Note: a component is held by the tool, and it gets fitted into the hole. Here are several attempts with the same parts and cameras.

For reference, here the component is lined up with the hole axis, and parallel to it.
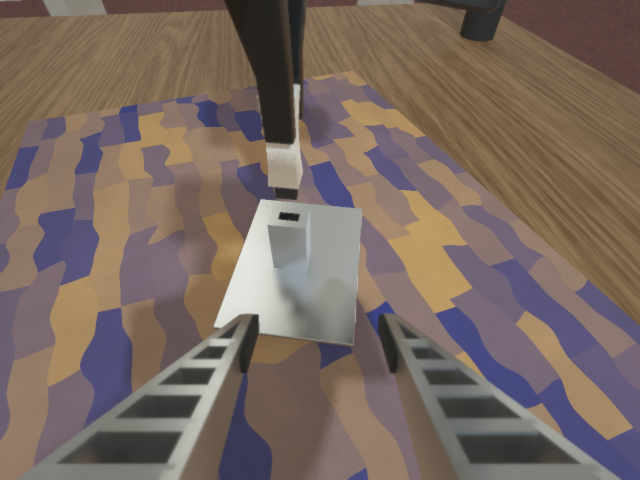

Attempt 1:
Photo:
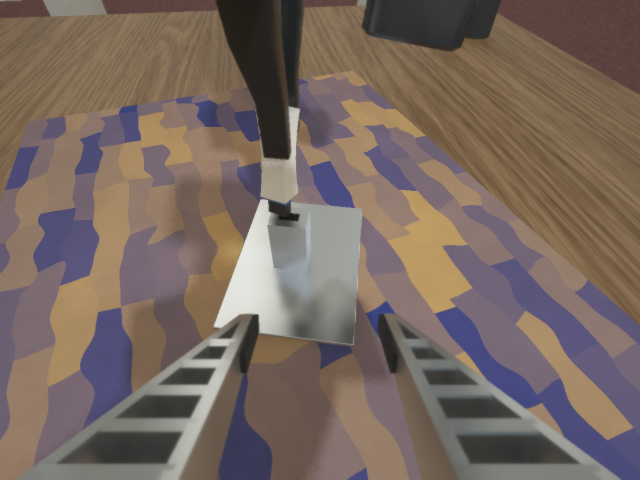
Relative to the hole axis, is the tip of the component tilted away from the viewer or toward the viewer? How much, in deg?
toward, 11°
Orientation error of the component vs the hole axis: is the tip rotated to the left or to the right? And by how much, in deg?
left, 4°
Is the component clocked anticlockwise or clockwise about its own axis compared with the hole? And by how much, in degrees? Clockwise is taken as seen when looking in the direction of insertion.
clockwise, 19°
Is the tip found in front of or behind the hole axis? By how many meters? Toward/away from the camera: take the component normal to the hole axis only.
behind, 0.001 m
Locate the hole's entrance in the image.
(289, 216)
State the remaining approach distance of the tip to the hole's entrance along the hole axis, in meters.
0.003 m

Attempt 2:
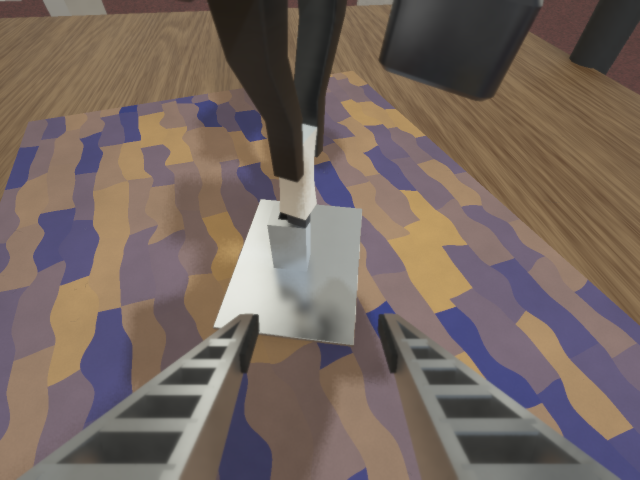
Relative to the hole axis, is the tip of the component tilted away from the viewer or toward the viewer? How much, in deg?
0°
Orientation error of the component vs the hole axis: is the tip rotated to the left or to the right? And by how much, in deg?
0°
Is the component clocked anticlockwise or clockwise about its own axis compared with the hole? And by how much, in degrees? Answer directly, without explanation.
clockwise, 17°
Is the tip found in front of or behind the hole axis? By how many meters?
in front, 0.005 m
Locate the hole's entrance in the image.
(289, 216)
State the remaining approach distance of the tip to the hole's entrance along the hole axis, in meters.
0.000 m

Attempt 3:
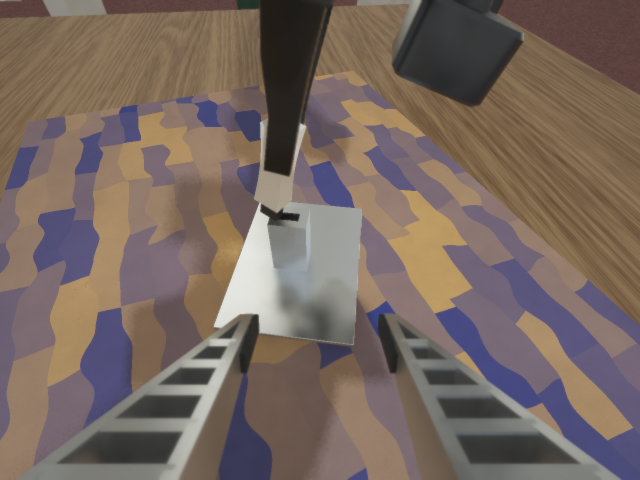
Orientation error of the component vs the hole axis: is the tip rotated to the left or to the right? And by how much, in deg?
left, 11°
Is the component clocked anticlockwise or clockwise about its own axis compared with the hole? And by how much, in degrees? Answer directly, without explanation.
clockwise, 24°
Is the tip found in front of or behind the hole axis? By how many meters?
behind, 0.002 m
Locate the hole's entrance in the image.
(289, 216)
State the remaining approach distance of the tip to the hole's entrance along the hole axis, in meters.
0.001 m
